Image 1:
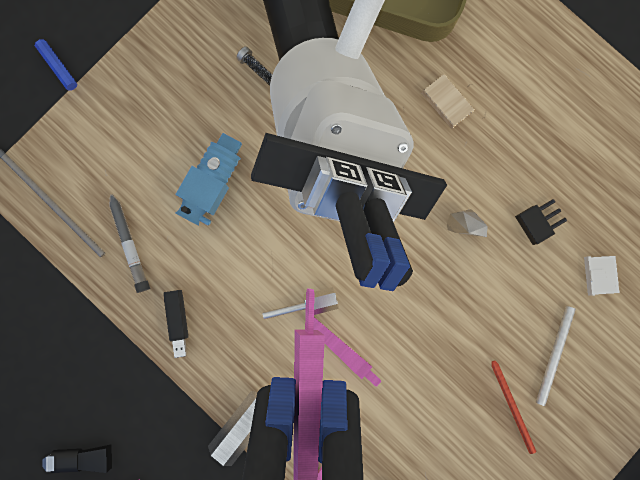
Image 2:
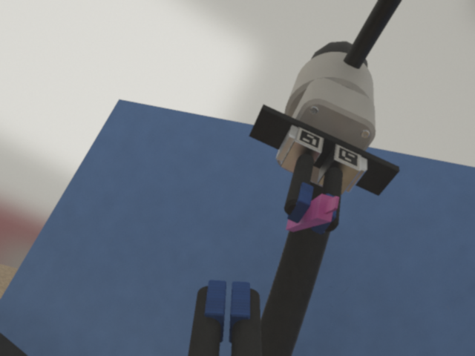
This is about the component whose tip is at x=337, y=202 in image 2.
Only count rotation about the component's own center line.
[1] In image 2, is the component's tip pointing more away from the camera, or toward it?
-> Toward
